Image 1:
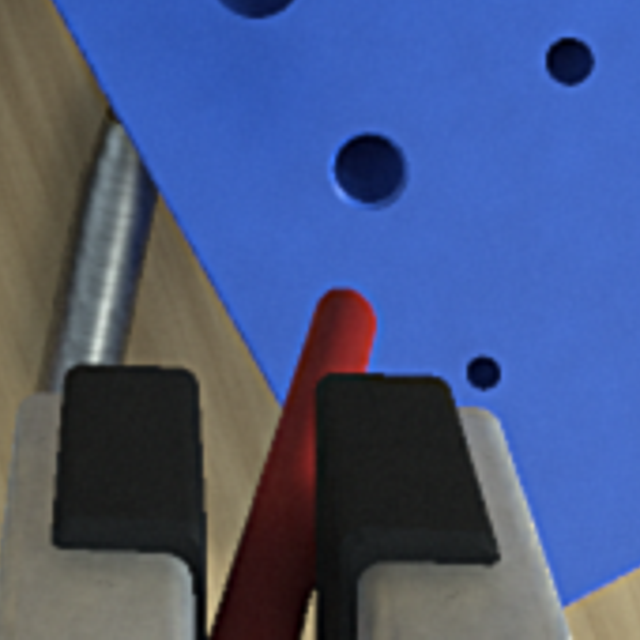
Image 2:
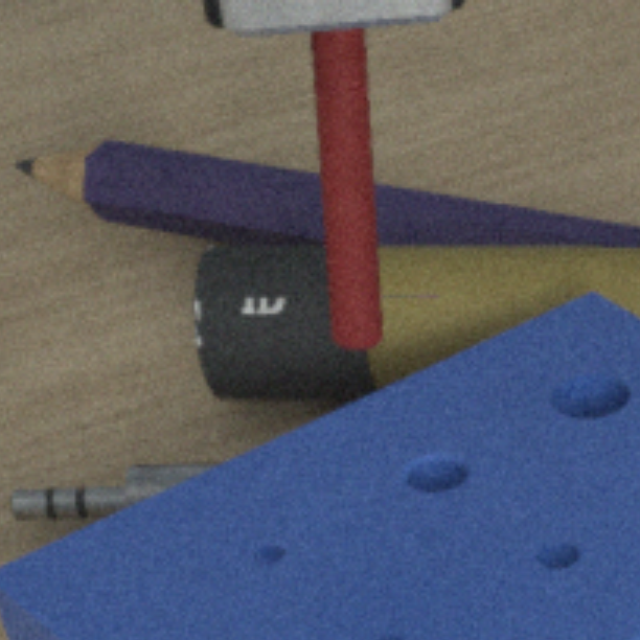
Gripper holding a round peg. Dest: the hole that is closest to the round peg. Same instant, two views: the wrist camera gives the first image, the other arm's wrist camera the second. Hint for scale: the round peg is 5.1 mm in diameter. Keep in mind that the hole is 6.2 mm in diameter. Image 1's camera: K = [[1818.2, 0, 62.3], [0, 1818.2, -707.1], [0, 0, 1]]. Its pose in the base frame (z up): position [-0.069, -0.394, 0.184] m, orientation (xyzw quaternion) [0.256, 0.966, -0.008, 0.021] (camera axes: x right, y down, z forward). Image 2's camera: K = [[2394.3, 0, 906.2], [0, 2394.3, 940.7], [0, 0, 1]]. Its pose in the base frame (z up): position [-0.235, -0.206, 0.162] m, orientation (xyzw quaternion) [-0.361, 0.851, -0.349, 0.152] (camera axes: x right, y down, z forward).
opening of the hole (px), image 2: (436, 472)
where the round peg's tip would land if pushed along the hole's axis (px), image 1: (329, 230)
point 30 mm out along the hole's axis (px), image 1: (419, 365)
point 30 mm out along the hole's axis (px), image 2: (390, 208)
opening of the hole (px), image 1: (369, 171)
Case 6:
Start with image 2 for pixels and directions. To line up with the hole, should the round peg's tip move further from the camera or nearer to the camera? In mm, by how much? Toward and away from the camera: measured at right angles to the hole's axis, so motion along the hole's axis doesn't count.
3.6 mm nearer
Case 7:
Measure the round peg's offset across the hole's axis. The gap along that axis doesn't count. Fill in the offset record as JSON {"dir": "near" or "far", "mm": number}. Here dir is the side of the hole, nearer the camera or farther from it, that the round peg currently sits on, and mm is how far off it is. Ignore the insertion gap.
{"dir": "far", "mm": 3.6}
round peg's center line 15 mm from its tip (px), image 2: (348, 194)
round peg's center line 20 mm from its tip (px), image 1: (313, 431)
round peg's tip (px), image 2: (358, 344)
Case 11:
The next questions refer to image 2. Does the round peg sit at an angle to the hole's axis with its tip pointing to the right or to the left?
left
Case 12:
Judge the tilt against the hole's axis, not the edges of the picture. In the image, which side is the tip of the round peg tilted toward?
Left
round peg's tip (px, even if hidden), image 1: (346, 317)
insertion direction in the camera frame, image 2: [0.01, 0.70, 0.71]
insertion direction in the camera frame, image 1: [0.04, 0.00, 1.00]
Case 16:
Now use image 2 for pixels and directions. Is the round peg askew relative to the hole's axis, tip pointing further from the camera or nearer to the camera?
nearer
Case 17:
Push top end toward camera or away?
toward
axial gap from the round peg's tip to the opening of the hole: 14.0 mm
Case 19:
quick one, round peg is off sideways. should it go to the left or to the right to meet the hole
to the right
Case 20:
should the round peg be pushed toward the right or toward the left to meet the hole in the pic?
toward the right
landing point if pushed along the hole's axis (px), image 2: (380, 461)
